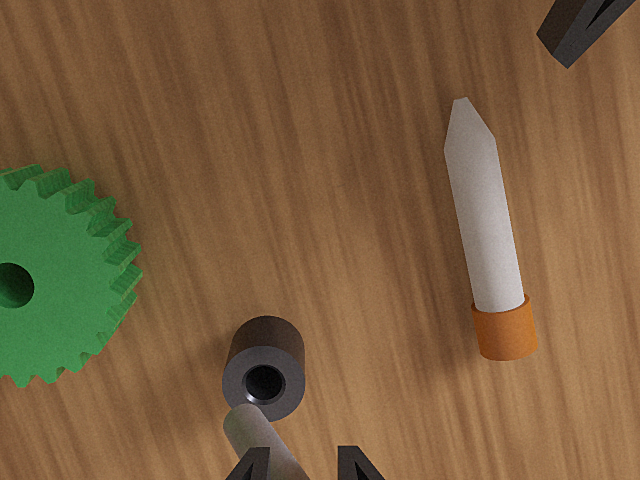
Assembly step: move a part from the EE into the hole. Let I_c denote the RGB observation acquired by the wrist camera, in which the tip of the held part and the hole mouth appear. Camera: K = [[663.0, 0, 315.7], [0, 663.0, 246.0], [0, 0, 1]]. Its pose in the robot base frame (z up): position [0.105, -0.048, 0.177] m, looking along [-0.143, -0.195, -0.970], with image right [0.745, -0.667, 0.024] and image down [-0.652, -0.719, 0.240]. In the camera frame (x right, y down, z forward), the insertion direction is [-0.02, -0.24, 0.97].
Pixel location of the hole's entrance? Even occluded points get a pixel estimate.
(263, 384)
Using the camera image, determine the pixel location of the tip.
(243, 422)
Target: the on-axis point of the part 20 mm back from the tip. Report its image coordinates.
(278, 476)
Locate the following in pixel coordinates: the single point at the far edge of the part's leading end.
(241, 442)
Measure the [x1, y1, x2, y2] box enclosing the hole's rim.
[245, 367, 282, 401]
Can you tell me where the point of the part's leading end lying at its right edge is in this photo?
(262, 421)
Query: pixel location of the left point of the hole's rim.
(245, 382)
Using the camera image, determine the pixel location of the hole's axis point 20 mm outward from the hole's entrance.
(258, 428)
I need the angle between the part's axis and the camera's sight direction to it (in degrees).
33°
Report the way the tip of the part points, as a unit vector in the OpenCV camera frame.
[-0.40, -0.23, 0.89]
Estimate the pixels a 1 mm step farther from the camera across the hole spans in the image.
4.0
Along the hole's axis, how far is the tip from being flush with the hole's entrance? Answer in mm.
21.2 mm
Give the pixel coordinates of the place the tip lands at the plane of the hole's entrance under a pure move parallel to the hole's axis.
(250, 376)
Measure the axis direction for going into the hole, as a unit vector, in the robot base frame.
[0.00, 0.00, -1.00]
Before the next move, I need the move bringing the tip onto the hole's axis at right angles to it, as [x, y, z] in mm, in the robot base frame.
[0.8, -3.4, 0.0]
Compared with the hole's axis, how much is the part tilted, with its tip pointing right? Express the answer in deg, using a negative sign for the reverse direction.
-22
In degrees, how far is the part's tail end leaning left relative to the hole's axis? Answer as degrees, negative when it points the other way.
-22
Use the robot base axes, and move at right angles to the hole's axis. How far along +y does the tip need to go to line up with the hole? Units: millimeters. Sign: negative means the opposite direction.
-3.4
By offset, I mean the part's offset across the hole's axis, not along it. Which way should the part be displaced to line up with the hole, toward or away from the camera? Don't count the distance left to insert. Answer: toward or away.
away
